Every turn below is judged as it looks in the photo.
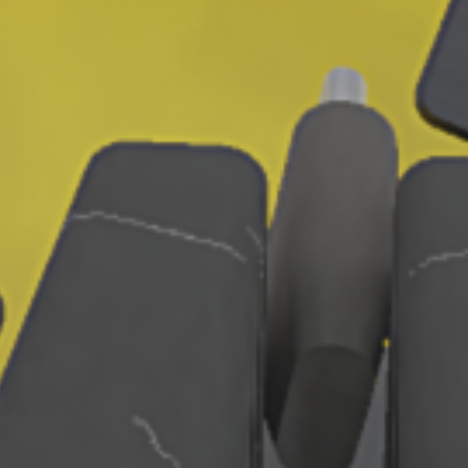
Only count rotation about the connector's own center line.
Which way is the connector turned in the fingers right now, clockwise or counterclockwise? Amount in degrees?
11° clockwise
